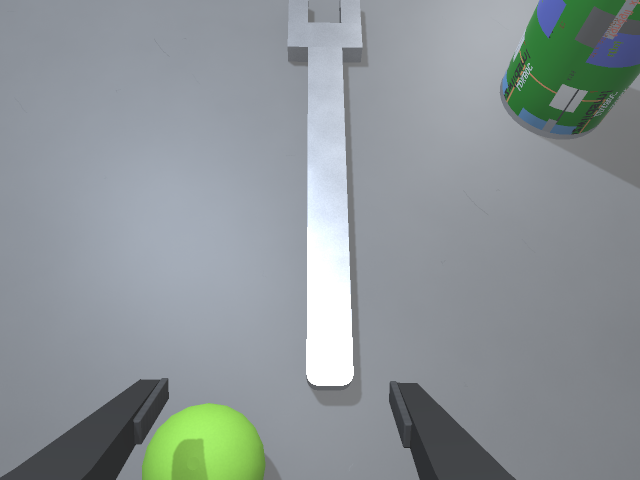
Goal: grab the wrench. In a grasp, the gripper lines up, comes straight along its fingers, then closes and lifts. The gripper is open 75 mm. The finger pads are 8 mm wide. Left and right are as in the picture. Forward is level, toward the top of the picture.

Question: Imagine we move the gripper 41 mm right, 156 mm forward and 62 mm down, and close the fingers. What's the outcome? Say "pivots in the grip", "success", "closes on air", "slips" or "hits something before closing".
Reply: success
